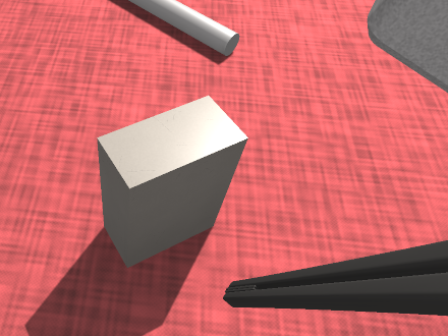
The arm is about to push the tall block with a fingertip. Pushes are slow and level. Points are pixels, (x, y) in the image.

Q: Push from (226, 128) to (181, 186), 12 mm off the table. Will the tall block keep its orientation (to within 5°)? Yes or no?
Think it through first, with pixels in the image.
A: In the image, it goes mostly down.
The center of mass is at (164, 189). Projected to the push's height, it's at (160, 214).
The push's line passes through the center of mass.
Pushing down, through the center of mass, slides it with almost no turn.
Answer: Yes
